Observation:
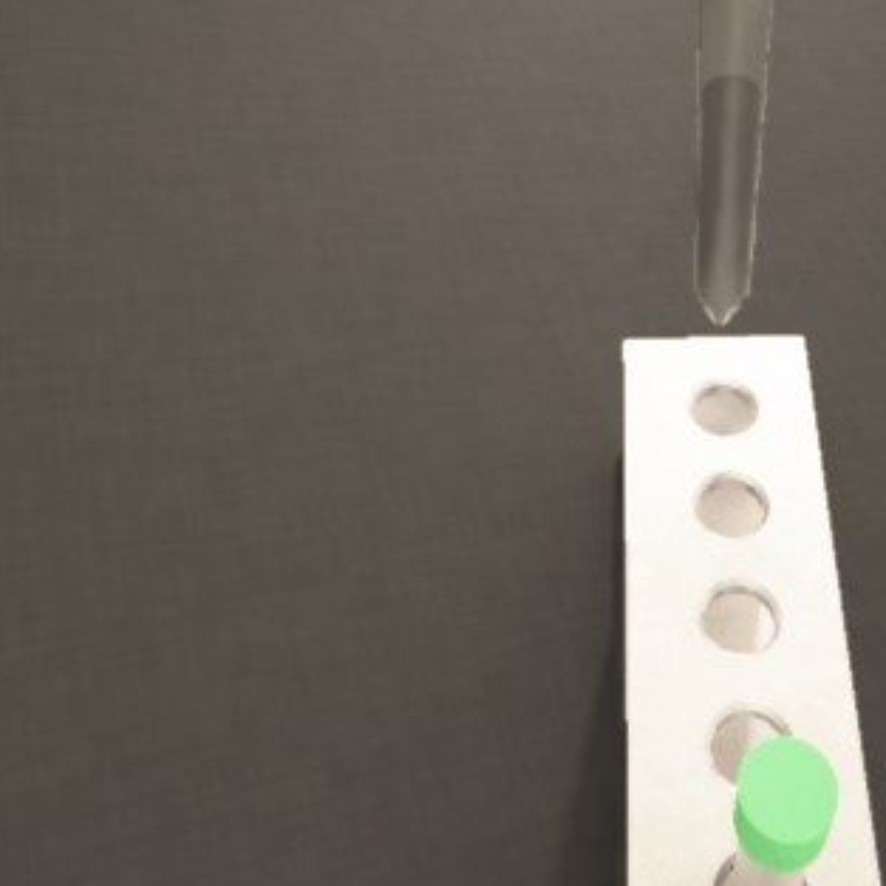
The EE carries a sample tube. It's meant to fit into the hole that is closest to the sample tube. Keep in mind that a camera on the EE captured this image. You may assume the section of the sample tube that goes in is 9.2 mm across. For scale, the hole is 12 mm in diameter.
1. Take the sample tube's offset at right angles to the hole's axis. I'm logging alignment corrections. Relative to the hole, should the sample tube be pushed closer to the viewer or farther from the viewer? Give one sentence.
It should be pushed farther from the viewer.
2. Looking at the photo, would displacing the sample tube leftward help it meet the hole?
No
